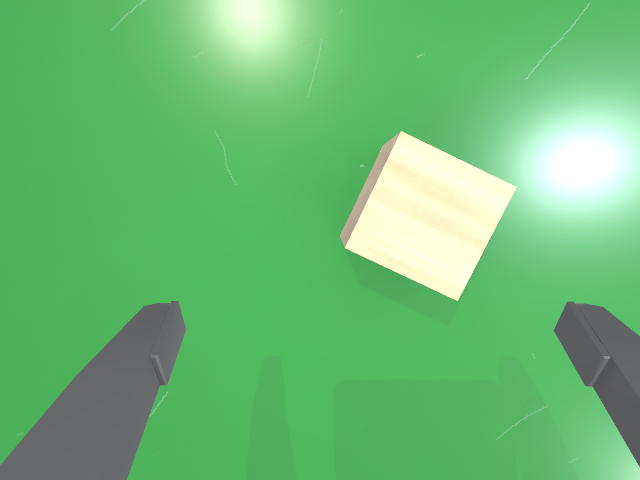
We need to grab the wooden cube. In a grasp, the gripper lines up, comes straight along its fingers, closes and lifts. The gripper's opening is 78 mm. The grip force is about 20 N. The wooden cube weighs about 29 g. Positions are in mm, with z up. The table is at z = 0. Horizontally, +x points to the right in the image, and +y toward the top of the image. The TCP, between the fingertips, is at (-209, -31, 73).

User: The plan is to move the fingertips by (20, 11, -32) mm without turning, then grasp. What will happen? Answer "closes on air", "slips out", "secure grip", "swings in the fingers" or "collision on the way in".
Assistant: closes on air

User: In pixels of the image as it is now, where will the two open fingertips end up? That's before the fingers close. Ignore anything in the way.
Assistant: (288, 243) and (569, 243)

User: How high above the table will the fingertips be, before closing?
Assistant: 41 mm
